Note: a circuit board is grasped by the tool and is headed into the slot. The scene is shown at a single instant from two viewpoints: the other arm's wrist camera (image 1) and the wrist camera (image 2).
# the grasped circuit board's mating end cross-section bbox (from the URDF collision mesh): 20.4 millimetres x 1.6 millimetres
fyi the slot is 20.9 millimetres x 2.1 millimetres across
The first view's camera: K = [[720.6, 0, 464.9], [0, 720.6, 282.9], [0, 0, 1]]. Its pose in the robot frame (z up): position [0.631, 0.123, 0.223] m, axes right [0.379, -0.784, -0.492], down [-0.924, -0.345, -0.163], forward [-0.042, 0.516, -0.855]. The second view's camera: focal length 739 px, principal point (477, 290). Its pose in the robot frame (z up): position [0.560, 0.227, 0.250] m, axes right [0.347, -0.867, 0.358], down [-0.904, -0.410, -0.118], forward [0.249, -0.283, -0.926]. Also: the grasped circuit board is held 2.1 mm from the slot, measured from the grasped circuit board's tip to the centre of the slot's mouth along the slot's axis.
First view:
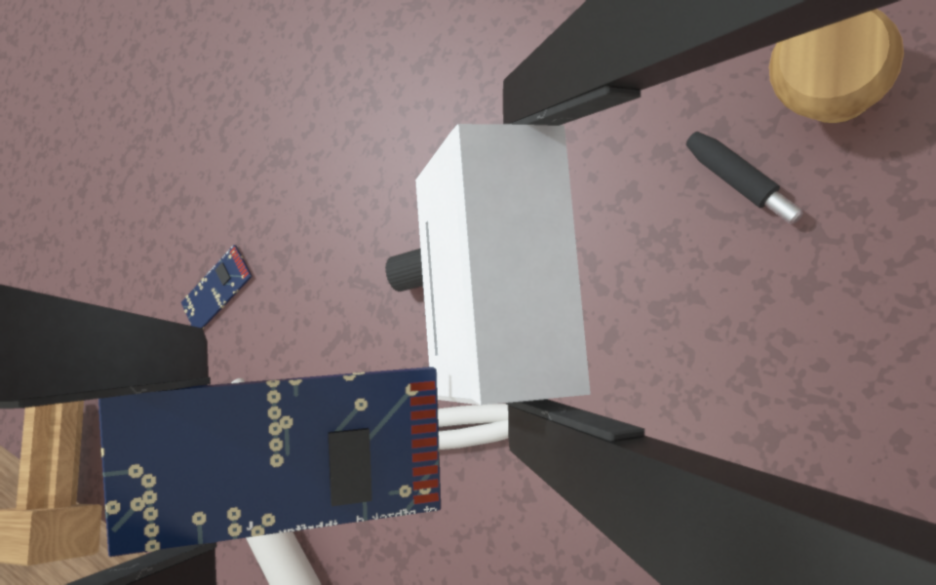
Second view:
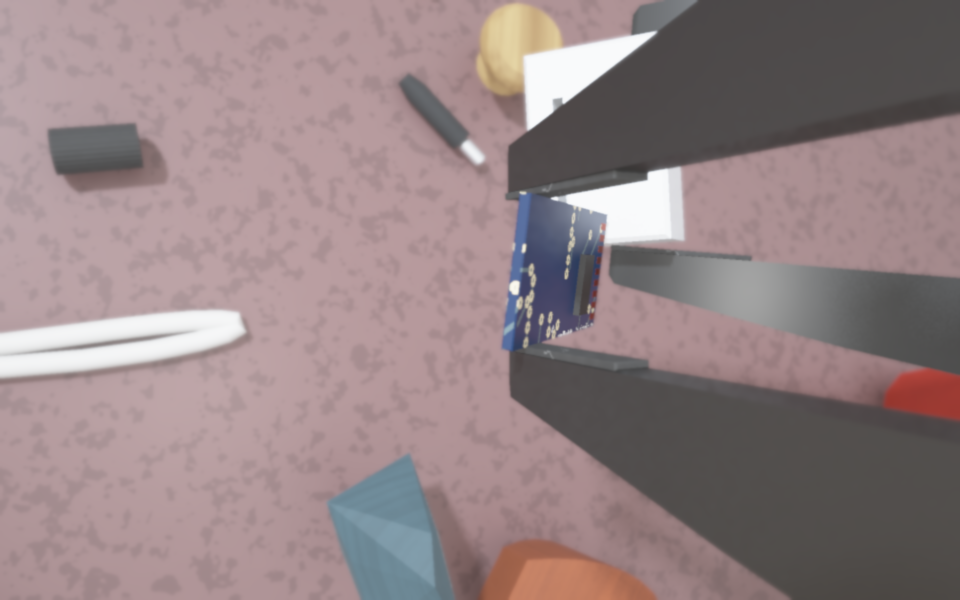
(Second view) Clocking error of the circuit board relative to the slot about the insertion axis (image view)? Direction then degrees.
CW 11 deg
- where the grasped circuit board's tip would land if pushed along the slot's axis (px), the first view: (452, 436)
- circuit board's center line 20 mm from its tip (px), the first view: (293, 454)
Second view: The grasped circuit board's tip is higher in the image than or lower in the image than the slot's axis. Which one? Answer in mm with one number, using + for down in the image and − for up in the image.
19.2
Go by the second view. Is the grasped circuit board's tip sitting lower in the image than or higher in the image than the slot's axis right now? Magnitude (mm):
19.2 mm lower
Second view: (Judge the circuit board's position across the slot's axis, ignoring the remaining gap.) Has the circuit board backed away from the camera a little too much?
No
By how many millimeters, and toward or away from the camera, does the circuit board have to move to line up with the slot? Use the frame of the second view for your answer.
12.8 mm away from the camera.
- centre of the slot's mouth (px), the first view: (431, 287)
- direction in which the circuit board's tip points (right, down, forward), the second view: [0.39, -0.03, 0.92]
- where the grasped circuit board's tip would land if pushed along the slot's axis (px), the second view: (599, 269)
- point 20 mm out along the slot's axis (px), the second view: (522, 136)
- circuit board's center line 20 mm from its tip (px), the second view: (565, 270)
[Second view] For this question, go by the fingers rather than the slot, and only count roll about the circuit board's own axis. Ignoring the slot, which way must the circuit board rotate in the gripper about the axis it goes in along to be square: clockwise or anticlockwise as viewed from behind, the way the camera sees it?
anticlockwise
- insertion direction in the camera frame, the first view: [0.96, -0.05, 0.27]
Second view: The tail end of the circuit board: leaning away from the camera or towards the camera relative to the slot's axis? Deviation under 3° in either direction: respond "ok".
ok
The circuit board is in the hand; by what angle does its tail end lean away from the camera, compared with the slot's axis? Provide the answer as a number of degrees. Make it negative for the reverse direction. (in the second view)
-1
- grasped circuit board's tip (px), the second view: (596, 269)
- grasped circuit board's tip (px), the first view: (438, 438)
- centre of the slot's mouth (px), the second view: (560, 153)
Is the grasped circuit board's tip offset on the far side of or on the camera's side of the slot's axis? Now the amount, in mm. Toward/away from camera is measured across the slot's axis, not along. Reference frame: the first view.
6.5 mm to the camera's side
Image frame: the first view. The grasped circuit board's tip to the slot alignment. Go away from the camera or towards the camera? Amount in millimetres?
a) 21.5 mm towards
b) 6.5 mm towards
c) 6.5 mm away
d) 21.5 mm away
c
